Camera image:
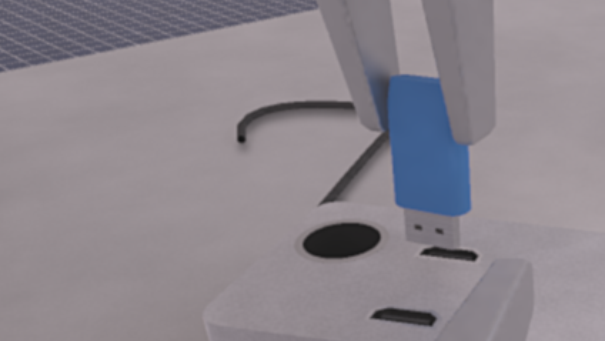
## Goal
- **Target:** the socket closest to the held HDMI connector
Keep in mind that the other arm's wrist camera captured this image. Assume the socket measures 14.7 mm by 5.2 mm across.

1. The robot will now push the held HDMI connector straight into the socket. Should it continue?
No. Tilt the held HDMI connector's top 10° to the near side, pivoting on its tip. Twist it 14° counterclockwise, as seen from its top. Shift the held HDMI connector 3.4 mm right and 4.5 mm to the far side. Then push it straight in.
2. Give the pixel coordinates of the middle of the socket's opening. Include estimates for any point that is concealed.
[450, 253]
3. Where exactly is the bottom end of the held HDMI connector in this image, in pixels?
[435, 243]
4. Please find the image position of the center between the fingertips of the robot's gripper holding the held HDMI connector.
[429, 131]
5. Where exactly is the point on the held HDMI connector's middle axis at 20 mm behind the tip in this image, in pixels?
[430, 164]
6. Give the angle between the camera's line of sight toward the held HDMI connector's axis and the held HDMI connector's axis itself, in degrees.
70
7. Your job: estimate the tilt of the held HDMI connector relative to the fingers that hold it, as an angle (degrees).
11
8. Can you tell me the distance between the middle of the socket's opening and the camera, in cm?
22.8 cm
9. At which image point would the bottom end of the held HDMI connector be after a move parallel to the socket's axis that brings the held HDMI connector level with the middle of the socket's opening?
[437, 263]
